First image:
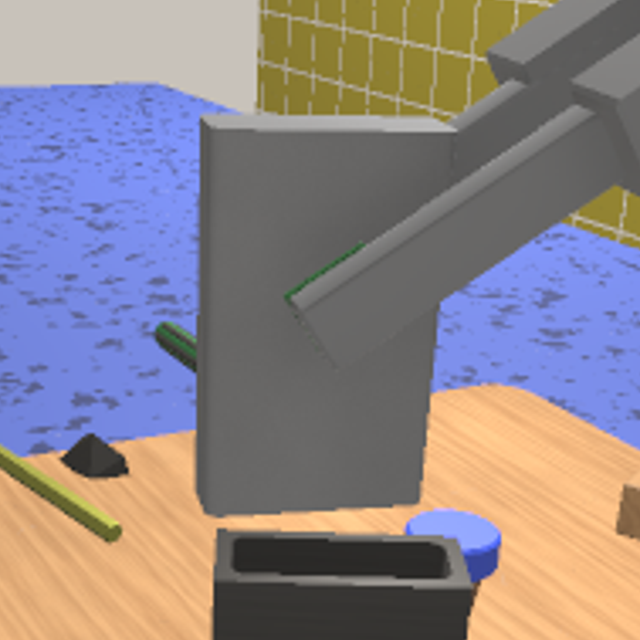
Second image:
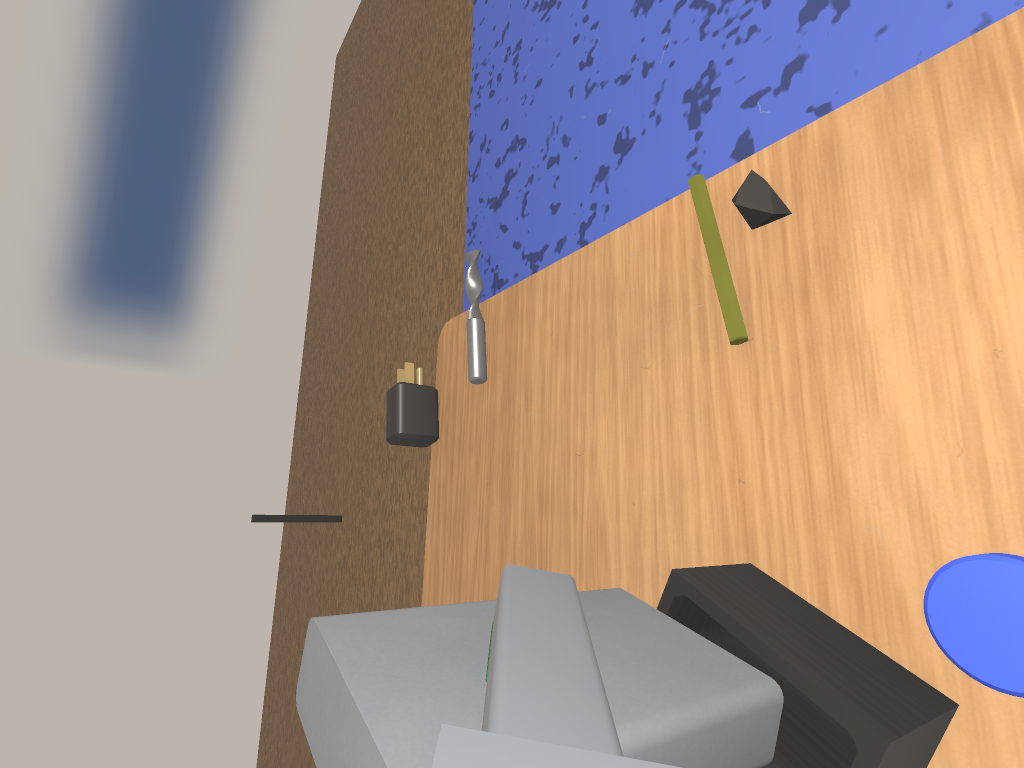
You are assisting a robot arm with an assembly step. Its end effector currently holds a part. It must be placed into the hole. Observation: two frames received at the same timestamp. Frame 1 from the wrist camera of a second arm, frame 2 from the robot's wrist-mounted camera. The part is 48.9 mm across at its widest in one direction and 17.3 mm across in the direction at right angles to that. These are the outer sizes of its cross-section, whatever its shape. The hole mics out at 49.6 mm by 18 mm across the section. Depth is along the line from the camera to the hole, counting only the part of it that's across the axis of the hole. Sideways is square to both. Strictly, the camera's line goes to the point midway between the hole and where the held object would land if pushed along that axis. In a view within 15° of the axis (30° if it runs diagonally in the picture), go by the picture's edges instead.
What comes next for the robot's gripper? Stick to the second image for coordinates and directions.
Turn the part 12° clockwise, as seen from its back end. Shift the part 8 mm down in the image and 4 mm toward the camera. Then guide it straight in.

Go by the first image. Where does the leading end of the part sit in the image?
(307, 494)

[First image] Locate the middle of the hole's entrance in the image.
(340, 557)

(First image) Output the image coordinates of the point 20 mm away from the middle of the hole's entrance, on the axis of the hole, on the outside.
(346, 477)

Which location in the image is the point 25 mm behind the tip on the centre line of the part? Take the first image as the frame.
(313, 388)

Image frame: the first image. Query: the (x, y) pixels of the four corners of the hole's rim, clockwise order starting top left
(231, 536), (444, 542), (454, 579), (230, 573)

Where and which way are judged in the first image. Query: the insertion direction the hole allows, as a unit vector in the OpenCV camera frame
[-0.06, 0.89, 0.45]

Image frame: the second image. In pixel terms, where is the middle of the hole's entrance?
(741, 685)

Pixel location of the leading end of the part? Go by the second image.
(679, 662)

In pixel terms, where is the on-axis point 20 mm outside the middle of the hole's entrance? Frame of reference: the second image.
(688, 701)

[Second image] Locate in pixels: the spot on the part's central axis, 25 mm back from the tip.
(602, 680)

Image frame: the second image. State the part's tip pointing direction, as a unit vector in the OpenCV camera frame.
[0.81, 0.15, 0.56]

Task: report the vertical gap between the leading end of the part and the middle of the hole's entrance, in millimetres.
15

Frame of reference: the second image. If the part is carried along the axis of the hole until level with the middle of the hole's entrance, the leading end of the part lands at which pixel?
(716, 654)

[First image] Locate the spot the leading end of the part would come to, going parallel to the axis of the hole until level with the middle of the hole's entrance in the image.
(304, 552)

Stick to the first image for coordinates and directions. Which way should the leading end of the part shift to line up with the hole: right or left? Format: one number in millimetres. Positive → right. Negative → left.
+8

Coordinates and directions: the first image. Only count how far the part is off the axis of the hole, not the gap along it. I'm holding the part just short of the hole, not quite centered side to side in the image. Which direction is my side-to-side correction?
Rightward.
